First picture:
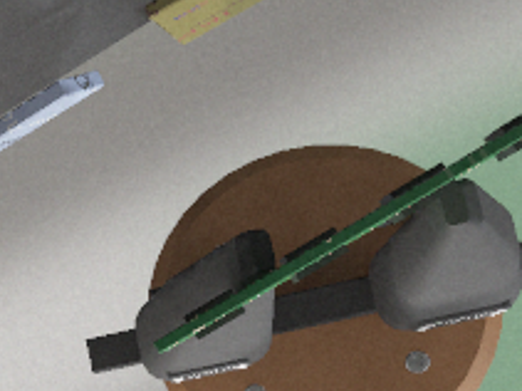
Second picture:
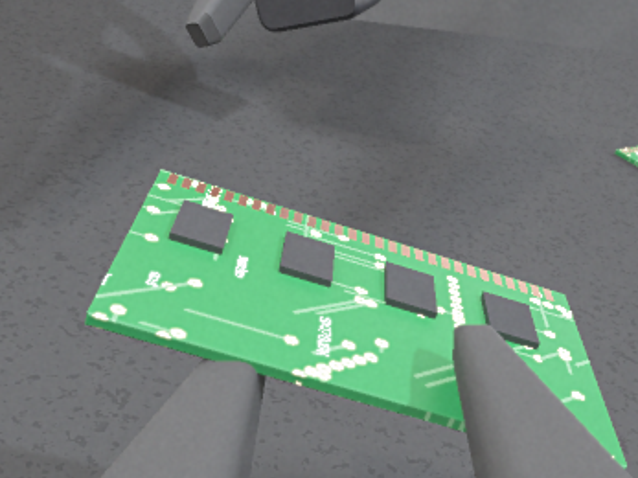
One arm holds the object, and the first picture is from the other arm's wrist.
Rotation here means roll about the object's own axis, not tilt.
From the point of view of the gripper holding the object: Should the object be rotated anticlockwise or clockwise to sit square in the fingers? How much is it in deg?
anticlockwise, 19°
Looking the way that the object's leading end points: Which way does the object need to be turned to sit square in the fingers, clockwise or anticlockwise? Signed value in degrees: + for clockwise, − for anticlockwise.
-19
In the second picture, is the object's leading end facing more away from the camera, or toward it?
away
